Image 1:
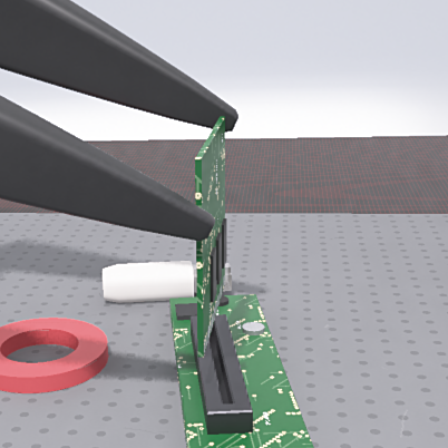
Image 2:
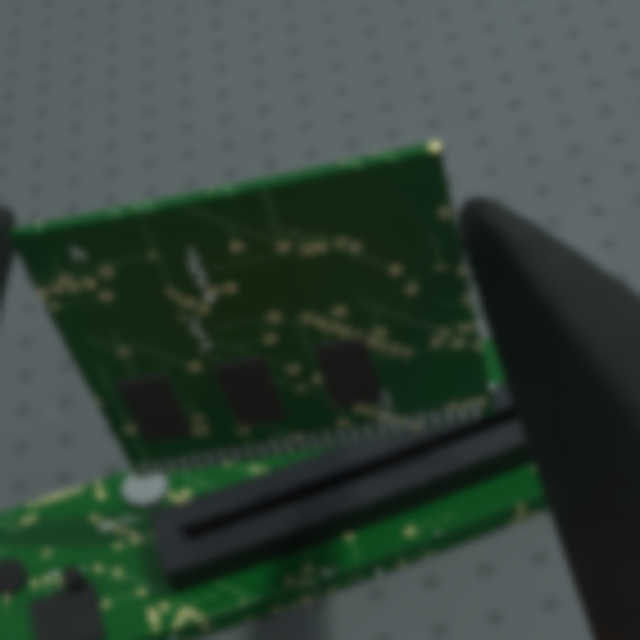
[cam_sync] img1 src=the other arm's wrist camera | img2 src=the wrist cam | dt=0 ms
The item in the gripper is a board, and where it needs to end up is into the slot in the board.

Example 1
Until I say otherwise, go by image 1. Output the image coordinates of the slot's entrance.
[217, 357]
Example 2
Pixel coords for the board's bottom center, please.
[212, 317]
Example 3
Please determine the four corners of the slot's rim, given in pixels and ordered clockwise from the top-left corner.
[205, 320], [213, 320], [233, 402], [223, 403]
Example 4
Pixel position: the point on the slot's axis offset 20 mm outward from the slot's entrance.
[217, 296]
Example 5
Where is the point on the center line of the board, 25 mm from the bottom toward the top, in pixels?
[212, 238]
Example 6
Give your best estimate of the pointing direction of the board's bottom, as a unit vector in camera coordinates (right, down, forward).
[0.05, 0.90, 0.43]
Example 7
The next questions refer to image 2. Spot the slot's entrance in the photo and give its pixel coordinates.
[352, 472]
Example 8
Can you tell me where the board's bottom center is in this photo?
[313, 445]
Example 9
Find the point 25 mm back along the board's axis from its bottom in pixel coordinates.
[275, 342]
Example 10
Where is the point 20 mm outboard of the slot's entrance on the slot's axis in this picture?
[326, 397]
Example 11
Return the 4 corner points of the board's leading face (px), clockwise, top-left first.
[142, 470], [489, 407], [491, 415], [142, 478]
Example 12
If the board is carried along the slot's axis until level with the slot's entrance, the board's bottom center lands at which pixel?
[329, 487]
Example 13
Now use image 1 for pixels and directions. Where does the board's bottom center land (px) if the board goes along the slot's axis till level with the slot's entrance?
[212, 351]
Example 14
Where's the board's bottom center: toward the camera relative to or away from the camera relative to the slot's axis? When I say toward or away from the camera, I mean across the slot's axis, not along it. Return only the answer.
away
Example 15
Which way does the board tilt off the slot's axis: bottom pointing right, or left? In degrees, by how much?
0°
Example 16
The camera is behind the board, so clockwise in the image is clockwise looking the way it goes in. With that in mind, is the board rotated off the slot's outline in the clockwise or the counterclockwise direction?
It's rotated off in the clockwise direction.
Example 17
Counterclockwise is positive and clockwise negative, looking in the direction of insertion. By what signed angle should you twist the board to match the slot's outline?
+12°
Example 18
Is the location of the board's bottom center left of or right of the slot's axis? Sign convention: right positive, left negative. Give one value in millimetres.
-1.6
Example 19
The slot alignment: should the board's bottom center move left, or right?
right
